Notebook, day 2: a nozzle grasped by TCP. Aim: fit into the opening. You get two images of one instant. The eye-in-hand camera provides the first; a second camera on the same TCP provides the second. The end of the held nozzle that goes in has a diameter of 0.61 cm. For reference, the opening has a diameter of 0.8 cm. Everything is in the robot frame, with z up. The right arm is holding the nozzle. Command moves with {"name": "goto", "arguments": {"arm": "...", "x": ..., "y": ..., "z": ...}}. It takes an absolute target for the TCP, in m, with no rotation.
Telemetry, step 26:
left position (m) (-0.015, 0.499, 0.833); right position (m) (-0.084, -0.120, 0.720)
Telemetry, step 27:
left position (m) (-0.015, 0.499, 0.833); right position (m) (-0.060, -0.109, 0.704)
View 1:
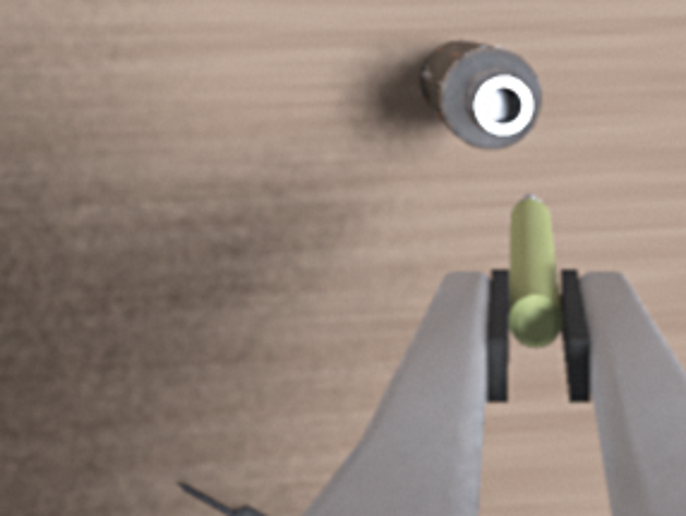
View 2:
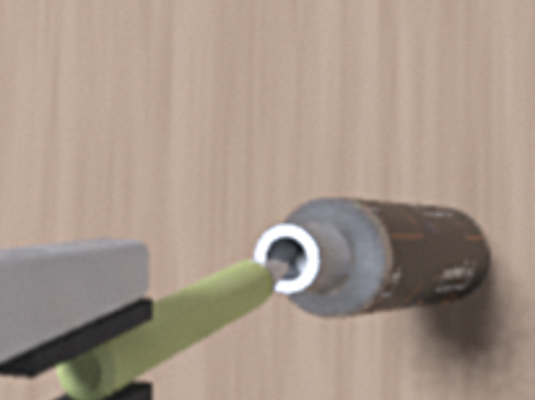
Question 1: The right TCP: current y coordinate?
-0.109
